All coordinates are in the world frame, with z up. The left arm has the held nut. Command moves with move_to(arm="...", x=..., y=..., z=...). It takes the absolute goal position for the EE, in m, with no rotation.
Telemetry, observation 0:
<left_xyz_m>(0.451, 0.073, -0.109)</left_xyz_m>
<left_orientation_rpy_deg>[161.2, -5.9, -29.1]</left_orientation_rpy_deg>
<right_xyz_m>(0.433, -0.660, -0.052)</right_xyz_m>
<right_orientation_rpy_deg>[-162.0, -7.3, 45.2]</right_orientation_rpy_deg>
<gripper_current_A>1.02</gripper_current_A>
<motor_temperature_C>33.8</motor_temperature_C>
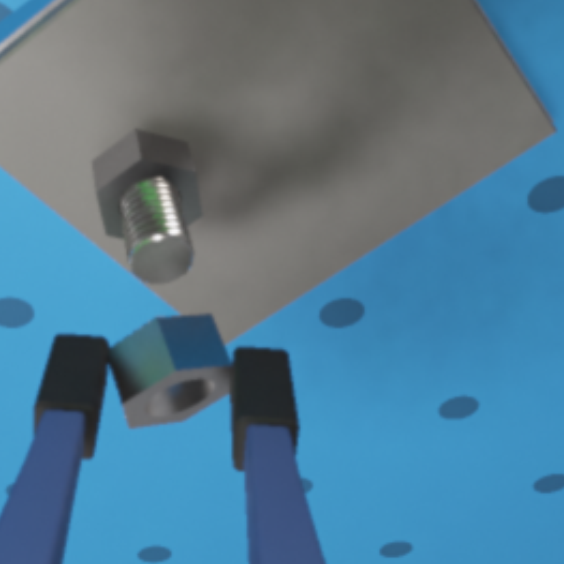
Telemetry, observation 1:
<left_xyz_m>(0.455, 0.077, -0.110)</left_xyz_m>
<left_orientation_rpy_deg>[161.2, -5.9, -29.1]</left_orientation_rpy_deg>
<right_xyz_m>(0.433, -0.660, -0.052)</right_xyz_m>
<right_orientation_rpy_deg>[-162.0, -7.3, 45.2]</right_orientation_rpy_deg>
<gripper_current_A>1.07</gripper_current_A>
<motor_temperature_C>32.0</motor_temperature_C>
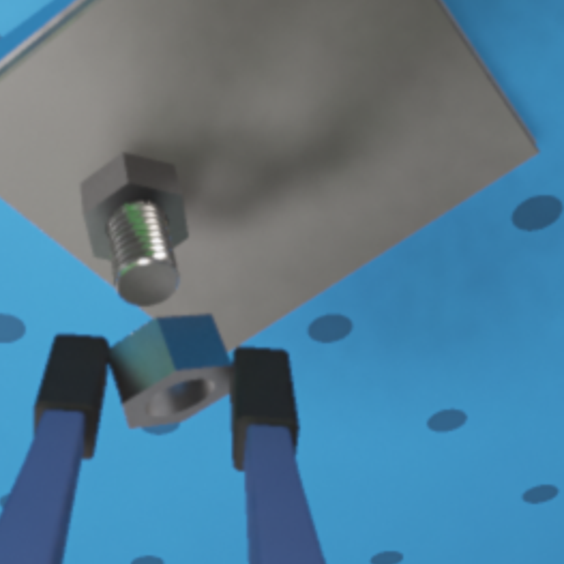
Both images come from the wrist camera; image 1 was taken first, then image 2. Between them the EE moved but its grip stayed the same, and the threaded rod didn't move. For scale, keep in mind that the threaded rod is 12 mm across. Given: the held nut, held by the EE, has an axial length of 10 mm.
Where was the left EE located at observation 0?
(0.451, 0.073, -0.109)
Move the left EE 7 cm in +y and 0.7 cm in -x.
move_to(arm="left", x=0.448, y=0.147, z=-0.110)
